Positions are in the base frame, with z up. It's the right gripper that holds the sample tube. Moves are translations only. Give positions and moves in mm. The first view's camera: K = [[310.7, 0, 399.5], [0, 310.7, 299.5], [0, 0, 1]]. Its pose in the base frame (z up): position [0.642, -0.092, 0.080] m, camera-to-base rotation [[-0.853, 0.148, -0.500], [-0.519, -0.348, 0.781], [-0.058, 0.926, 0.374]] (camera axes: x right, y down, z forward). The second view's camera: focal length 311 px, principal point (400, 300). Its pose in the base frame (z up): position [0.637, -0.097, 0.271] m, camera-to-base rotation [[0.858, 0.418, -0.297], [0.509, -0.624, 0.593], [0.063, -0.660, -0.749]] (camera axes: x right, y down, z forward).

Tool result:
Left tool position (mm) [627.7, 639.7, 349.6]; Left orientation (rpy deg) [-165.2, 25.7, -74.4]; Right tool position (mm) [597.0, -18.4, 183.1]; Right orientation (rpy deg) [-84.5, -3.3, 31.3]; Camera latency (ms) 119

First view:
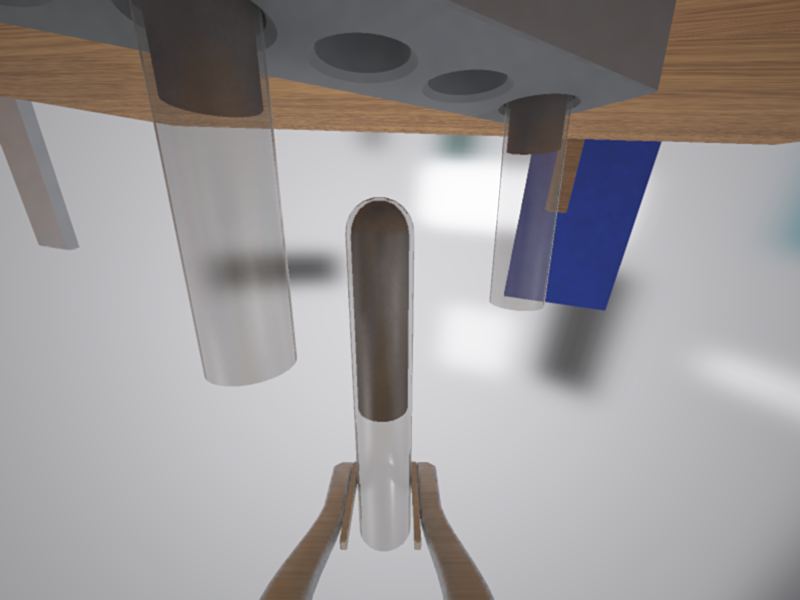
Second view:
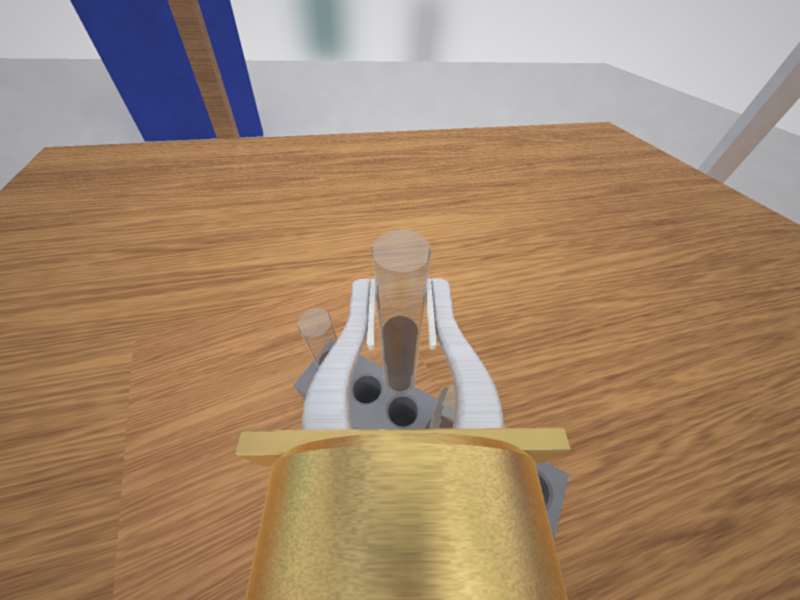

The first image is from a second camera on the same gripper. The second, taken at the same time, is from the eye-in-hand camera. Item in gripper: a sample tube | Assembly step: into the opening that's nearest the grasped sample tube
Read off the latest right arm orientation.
[-84.5, -3.3, 31.3]
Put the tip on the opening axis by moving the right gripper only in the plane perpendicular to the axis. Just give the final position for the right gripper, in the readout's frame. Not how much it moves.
[603.7, -24.6, 182.4]
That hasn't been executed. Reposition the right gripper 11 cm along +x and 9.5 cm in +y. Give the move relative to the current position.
[110.0, 95.0, 0.0]
